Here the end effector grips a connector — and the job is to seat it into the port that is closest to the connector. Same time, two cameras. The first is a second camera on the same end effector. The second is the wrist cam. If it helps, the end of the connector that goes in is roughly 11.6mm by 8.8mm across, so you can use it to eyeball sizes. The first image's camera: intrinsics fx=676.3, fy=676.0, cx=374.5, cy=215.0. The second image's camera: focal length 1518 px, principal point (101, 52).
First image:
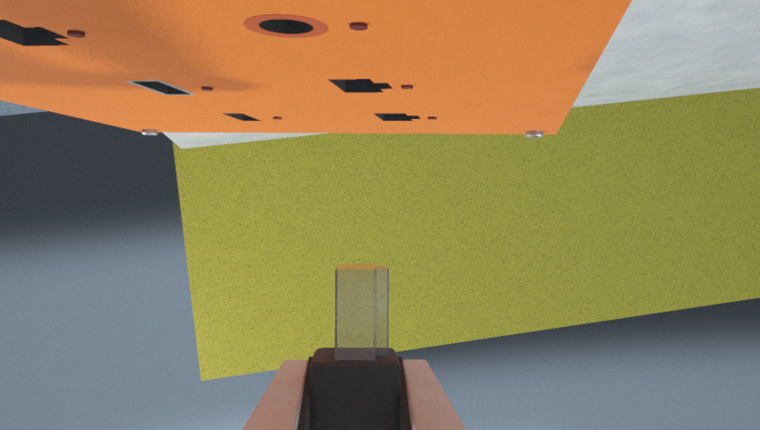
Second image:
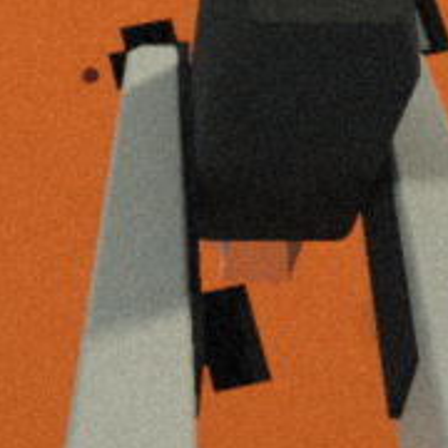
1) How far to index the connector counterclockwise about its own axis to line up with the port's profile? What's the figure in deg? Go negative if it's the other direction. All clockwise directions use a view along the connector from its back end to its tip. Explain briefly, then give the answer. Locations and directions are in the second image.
Across its tip, its midline runs from (207, 226) to (296, 226)
Matched to the port, that would run from (208, 235) to (295, 216)
So it's rolled about 13° clockwise
Answer: +13
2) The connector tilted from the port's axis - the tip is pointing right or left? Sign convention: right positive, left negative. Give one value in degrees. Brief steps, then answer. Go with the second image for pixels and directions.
Tip at (252, 226)
30 mm back along its center line: (285, 100)
If it were straight, that would be at (292, 95)
The difference has a component of 5.6 px left
At about 12.44 px/mm, that's 5.6 / 12.44 = 0.5 mm
Its back end leans asin(0.5 / 30) = 1° that way, so its tip points right
Answer: +1
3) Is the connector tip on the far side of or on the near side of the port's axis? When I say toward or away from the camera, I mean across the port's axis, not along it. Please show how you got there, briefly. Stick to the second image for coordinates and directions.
The second image: tip at (252, 226), port at (229, 337)
The first image: tip at (355, 266), port at (357, 86)
Let g be the gap along the axis, d the offset away from the second image's camera, and s the offset to the right in the second image
s ≈ -1.4 mm
In the second image it looks 10.9 mm out along the axis: 0.3 g + 0.95 d + 0.01 s = 10.9
In the first image it looks 30.1 mm out along the axis: 0.98 g + 0.17 d - 0.06 s = 30.1
Solving: g = 30.3 mm, d = 1.9 mm
Answer: far side
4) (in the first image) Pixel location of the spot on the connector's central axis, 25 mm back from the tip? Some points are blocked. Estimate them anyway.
(354, 413)
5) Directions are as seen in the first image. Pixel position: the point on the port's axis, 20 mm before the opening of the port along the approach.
(353, 206)
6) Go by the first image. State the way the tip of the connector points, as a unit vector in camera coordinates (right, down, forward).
[0.01, -1.00, 0.01]
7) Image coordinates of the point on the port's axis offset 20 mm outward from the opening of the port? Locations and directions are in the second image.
(248, 281)
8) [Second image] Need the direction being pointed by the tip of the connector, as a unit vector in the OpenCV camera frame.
[0.00, 0.44, 0.90]
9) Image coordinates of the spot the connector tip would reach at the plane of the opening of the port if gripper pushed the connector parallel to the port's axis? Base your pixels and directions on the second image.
(223, 317)
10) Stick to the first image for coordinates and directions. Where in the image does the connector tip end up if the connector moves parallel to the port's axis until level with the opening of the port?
(360, 88)
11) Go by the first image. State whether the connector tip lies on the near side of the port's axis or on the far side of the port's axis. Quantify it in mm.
far side, 2.3 mm
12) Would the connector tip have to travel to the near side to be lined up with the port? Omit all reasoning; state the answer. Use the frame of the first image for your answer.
yes
